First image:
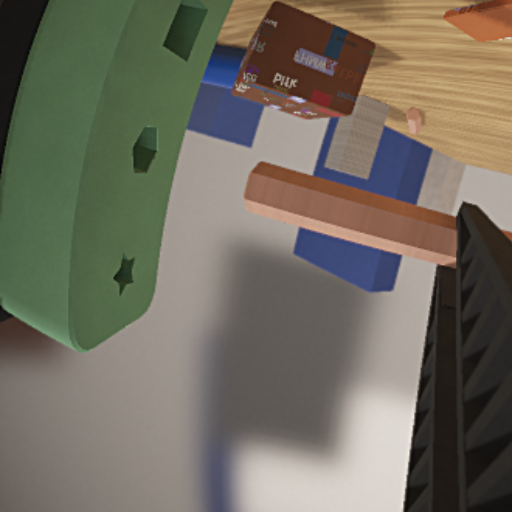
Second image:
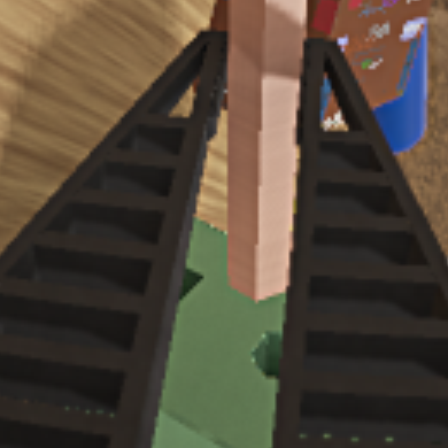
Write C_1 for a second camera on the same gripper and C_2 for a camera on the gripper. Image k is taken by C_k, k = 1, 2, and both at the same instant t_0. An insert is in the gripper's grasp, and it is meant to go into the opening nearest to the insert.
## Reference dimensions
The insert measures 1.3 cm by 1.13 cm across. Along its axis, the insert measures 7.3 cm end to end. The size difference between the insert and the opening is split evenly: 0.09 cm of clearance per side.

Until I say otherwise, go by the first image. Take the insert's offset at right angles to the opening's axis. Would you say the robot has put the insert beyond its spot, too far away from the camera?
No
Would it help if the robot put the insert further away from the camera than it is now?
Yes
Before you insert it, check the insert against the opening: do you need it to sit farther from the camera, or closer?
Farther
